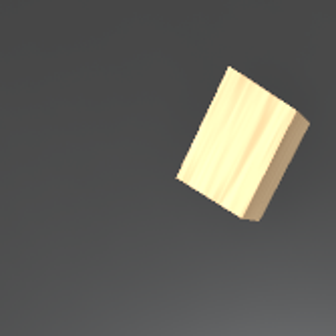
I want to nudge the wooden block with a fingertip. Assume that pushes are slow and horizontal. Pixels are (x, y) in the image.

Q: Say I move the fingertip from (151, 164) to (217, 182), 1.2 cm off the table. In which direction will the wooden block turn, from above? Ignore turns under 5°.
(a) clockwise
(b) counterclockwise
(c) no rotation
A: b
